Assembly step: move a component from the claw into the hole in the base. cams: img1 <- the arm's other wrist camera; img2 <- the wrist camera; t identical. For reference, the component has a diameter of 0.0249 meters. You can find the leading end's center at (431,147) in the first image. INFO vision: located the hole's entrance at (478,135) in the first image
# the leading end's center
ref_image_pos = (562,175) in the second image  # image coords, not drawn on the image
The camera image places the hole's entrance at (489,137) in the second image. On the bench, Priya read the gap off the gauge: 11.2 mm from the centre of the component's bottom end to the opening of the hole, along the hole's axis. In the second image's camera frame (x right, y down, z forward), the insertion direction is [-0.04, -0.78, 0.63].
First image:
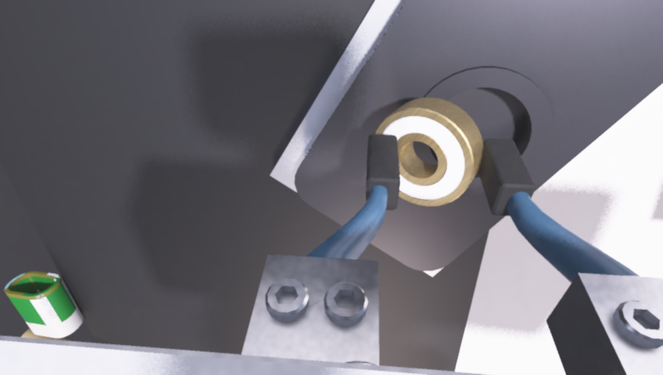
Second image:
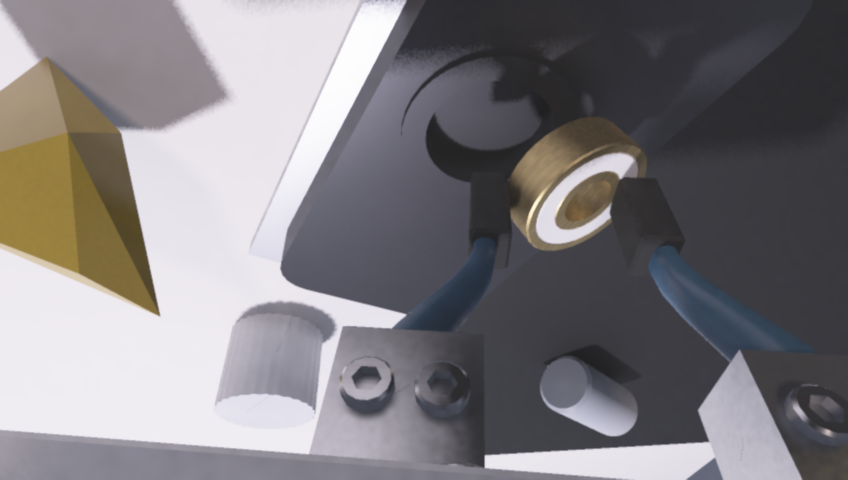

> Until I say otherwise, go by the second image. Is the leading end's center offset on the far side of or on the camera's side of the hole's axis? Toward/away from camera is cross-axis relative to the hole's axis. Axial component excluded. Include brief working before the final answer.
The second image: leading end at (562,175), hole at (489,137)
The first image: leading end at (431,147), hole at (478,135)
Let g be the gap along the axis, d the offset away from the second image's camera, and s the offset to the right in the second image
s ≈ 11.6 mm
In the second image it looks 9.8 mm out along the axis: 0.65 g + 0.76 d - 0.07 s = 9.8
In the first image it looks -0.4 mm out along the axis: 0.41 g - 0.9 d - 0.1 s = -0.4
Solving: g = 11.3 mm, d = 4.3 mm
Answer: Far side

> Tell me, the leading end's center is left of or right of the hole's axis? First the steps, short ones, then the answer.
Leading end at (562,175), hole at (489,137)
Gap along the axis ≈ 11.2 mm
Pushed straight in, it lands at (550,136)
Its miss has a component of 59.1 px right
Scale that way ≈ 5.1 px/mm
Offset = 59.1 / 5.1 = 11.6 mm
Answer: Right

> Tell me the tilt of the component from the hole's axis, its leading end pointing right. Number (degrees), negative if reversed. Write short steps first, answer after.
Leading end at (562,175)
10 mm back along its center line: (595,209)
If it were straight, that would be at (575,214)
The difference has a component of 21.3 px right
At about 6.0 px/mm, that's 21.3 / 6.0 = 3.6 mm
Its back end leans asin(3.6 / 10) = 21° that way, so its leading end points left
Answer: -21
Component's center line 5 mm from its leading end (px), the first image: (423,155)
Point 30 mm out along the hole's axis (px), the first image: (494,195)
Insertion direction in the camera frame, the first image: [0.21, -0.51, 0.83]
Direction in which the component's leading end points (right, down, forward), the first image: [0.55, -0.46, 0.70]
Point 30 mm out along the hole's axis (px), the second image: (512,256)
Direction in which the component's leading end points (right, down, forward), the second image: [-0.40, -0.69, 0.60]
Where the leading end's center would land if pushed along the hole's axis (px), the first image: (430,129)

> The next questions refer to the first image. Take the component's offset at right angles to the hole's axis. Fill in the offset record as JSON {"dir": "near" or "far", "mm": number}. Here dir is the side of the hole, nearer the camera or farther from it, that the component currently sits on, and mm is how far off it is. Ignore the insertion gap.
{"dir": "near", "mm": 4.1}
